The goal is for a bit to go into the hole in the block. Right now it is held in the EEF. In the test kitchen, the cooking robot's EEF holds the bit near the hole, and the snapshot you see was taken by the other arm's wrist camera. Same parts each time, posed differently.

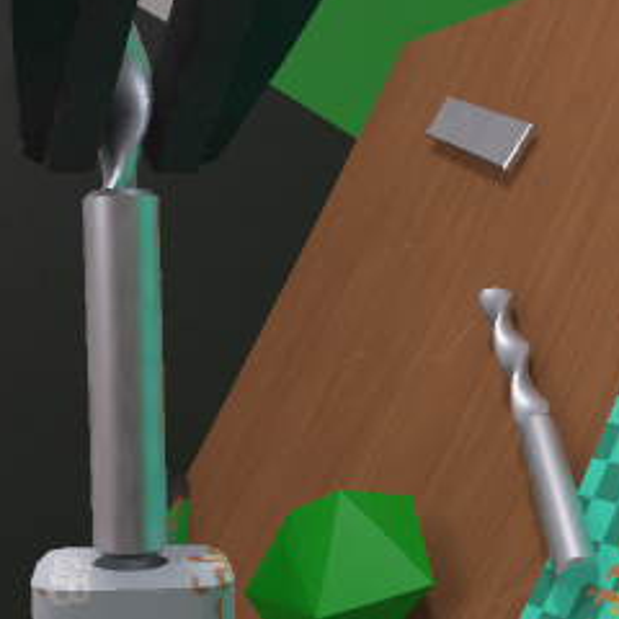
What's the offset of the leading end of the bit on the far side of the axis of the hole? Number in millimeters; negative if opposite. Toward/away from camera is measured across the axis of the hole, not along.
0.0

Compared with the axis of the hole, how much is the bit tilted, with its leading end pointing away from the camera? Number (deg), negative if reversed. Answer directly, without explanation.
0

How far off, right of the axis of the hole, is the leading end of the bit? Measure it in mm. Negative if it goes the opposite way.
0.0

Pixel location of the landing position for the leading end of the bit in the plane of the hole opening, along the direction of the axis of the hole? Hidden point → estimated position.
(130, 561)

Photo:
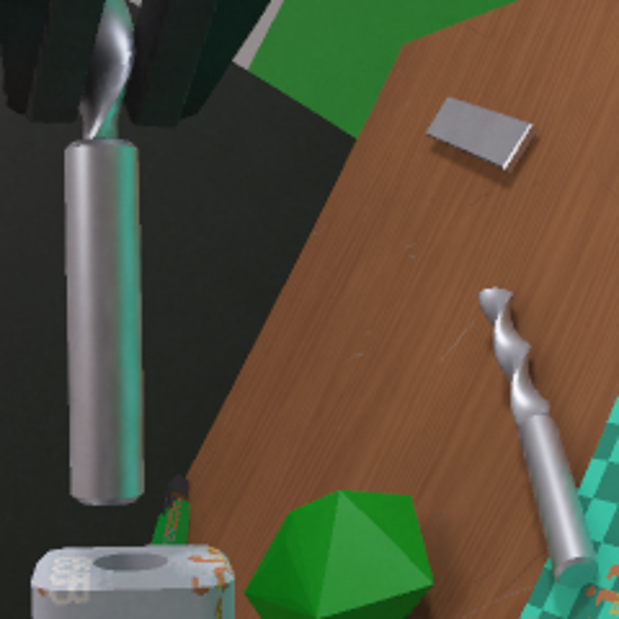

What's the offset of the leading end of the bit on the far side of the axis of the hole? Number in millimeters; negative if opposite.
+2.3

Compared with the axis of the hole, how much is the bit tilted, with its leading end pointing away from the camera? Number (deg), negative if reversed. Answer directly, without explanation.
0

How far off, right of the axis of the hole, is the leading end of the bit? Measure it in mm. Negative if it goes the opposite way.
-2.9

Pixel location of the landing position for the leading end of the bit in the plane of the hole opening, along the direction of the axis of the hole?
(109, 558)

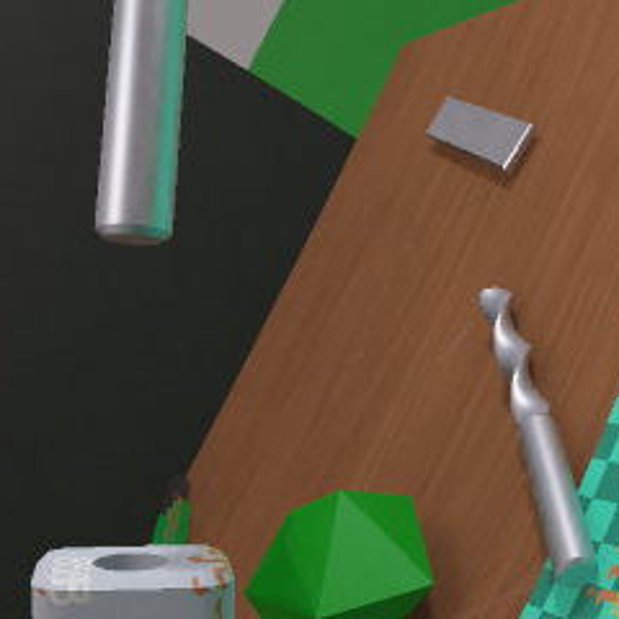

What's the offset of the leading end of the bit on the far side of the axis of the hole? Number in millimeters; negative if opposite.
-3.9

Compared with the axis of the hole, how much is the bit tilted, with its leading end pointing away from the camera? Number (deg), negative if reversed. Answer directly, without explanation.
-7

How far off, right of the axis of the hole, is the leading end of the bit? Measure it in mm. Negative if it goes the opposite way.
+1.4

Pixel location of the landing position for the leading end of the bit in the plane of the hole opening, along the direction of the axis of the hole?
(141, 568)
